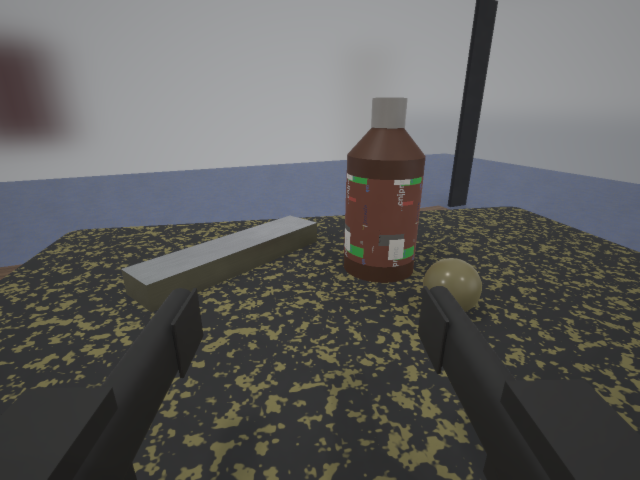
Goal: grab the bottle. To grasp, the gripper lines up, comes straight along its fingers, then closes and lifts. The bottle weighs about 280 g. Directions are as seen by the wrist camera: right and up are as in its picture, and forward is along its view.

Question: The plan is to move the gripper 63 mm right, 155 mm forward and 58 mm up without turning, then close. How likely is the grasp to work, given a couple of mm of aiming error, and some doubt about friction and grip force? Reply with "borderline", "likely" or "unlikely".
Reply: likely
